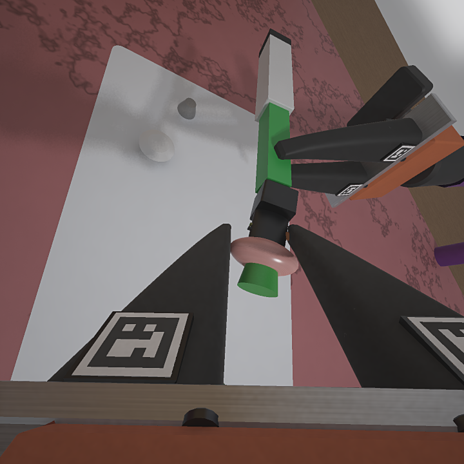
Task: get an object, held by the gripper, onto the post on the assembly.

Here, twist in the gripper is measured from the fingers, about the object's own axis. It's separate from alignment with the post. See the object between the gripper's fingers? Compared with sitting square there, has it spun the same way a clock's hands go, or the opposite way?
It has spun the same way as a clock's hands, by 15.0°.
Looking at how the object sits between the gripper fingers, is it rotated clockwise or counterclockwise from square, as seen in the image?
Clockwise
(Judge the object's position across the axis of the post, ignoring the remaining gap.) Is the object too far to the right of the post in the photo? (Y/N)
Y
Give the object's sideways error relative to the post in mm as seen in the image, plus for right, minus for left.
+2 mm
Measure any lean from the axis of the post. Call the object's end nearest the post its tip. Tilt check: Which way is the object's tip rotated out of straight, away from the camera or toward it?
The tip is rotated 3.9° away from the camera.
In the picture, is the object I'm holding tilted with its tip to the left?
No
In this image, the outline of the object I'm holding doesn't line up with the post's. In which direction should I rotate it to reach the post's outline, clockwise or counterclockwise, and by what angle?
Clockwise, 7.5°.
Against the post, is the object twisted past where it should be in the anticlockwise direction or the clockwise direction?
anticlockwise
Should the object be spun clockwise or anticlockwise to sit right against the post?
clockwise
